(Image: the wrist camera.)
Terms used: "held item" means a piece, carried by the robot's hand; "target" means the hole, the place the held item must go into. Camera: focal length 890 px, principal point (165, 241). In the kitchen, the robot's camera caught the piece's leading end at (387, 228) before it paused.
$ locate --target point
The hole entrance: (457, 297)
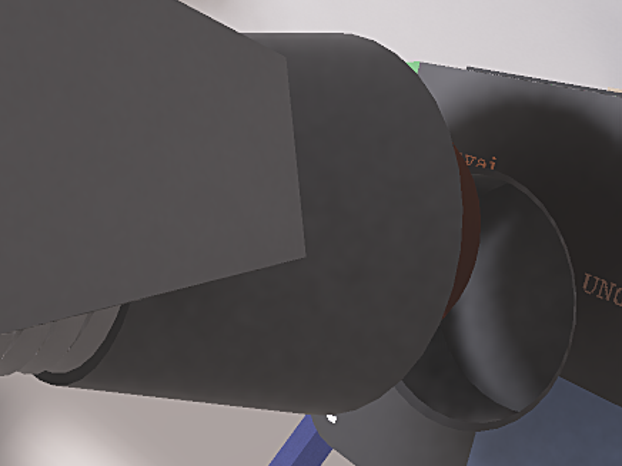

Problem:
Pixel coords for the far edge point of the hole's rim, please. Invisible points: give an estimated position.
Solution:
(369, 292)
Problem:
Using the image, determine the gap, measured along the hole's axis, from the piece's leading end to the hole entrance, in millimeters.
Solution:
10.8
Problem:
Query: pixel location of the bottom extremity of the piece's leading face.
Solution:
(386, 338)
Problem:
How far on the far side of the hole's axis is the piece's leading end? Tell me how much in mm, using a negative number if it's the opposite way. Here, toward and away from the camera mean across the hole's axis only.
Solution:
1.6
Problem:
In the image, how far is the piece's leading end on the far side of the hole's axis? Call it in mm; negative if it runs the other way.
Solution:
1.6
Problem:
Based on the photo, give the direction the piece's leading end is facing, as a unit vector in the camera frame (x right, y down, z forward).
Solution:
[0.83, 0.03, 0.55]
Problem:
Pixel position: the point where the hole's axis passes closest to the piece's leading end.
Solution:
(396, 298)
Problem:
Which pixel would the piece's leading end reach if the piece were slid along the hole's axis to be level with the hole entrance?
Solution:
(447, 230)
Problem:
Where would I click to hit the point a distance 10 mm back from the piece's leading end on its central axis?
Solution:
(330, 225)
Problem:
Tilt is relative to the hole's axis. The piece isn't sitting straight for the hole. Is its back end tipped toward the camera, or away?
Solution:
Toward
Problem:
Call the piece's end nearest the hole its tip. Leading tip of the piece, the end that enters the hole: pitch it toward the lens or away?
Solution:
Toward the lens
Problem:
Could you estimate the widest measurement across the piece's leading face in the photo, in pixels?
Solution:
220
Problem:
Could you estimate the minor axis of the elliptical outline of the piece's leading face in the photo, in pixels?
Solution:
167
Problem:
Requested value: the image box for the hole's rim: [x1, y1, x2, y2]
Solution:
[369, 173, 568, 423]
